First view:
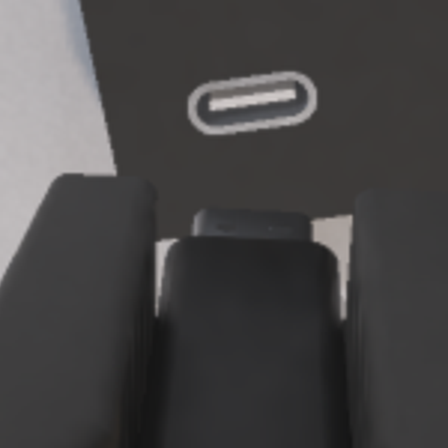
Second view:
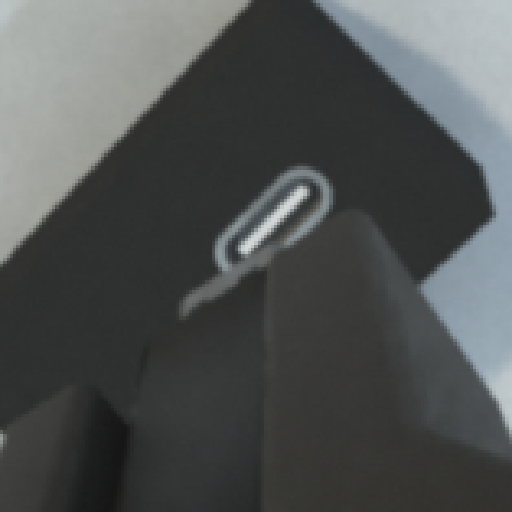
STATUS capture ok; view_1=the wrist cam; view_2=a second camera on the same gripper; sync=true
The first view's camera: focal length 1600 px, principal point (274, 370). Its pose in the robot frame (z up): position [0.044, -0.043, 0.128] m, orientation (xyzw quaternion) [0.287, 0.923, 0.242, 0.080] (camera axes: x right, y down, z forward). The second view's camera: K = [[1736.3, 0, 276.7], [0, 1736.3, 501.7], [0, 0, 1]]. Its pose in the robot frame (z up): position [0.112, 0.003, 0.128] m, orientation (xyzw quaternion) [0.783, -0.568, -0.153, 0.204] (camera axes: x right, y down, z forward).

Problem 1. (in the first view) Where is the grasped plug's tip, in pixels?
(253, 225)

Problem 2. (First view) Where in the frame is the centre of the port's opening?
(252, 103)

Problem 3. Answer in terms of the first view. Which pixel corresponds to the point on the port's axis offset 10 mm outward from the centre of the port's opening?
(249, 152)

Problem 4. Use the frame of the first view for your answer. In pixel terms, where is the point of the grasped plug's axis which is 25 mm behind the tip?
(245, 413)

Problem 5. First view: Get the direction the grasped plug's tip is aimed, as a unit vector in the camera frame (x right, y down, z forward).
[0.01, -0.50, 0.87]

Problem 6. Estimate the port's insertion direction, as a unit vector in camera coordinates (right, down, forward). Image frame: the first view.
[0.01, -0.49, 0.87]

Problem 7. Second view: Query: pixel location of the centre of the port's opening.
(273, 224)

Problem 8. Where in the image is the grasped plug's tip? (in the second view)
(236, 285)

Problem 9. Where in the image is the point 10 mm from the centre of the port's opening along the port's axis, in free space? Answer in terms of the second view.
(271, 278)

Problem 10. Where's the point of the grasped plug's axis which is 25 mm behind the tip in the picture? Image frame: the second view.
(220, 476)

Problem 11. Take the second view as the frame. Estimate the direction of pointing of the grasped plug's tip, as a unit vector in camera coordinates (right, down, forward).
[0.01, -0.49, 0.87]

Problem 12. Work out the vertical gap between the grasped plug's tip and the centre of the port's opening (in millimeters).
16.2 mm

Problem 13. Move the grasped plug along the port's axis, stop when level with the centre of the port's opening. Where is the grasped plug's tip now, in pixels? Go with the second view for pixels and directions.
(243, 197)

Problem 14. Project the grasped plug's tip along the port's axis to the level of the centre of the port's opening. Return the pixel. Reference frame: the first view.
(257, 138)

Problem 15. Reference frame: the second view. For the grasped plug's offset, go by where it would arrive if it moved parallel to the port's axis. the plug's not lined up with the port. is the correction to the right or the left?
to the right

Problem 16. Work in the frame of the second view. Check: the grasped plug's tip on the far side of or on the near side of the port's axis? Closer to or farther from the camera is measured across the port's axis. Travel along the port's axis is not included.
Near side

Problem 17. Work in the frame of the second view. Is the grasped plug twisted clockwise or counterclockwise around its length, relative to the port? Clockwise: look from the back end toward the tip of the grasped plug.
Clockwise
